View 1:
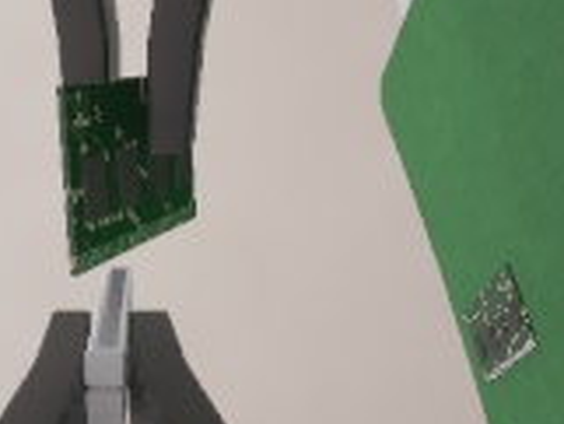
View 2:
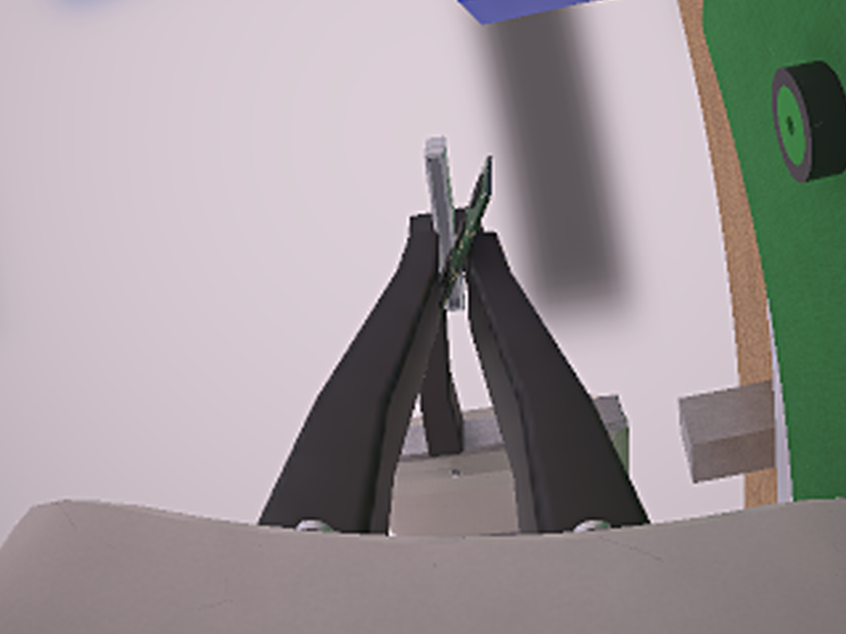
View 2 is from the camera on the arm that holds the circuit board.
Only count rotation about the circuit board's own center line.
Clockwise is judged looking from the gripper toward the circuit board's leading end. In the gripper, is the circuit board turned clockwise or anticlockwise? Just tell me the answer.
clockwise
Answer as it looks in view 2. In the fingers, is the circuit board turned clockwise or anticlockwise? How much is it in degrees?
clockwise, 20°
